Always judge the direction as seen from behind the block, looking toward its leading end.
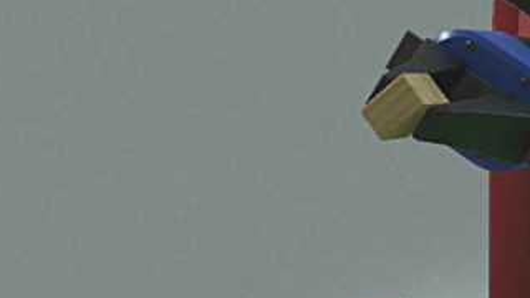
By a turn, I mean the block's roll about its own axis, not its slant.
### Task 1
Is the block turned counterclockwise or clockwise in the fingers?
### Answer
counterclockwise
